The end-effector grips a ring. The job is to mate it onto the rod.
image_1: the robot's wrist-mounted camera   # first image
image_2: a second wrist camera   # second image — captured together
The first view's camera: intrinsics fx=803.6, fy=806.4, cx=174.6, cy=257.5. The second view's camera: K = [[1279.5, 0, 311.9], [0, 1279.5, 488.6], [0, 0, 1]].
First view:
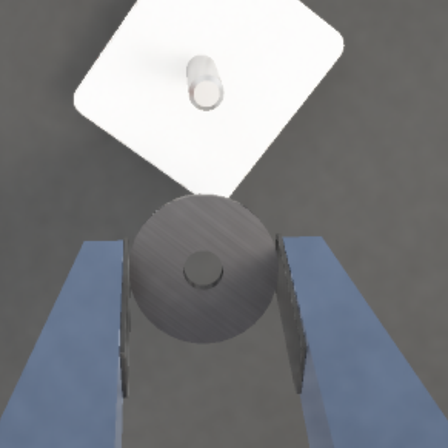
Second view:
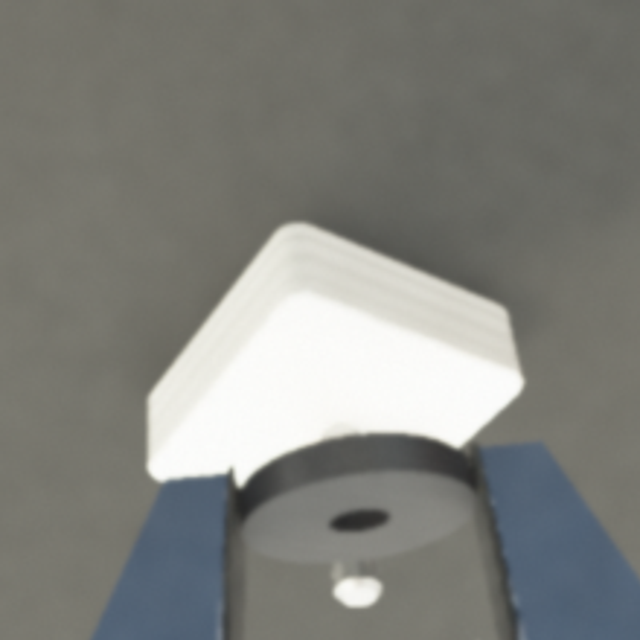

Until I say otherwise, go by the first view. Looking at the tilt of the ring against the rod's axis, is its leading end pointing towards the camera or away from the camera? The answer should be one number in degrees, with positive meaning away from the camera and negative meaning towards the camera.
13

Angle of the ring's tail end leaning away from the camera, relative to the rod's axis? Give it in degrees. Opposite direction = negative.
-13

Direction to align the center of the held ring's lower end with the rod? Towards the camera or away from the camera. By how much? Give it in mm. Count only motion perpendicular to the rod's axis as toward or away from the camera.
30.5 mm towards
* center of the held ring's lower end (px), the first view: (203, 266)
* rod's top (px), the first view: (206, 94)
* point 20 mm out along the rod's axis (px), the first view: (211, 117)
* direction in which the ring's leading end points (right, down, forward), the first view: [0.03, -0.15, 0.99]
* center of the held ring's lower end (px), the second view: (353, 481)
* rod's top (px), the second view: (359, 596)
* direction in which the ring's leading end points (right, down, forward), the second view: [-0.12, -0.91, 0.39]
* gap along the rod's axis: 3.1 mm
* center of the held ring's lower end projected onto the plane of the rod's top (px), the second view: (351, 459)
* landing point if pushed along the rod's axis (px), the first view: (202, 259)

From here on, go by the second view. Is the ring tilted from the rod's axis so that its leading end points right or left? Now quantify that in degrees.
2° left

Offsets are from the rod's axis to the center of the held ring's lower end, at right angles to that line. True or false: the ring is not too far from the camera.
True
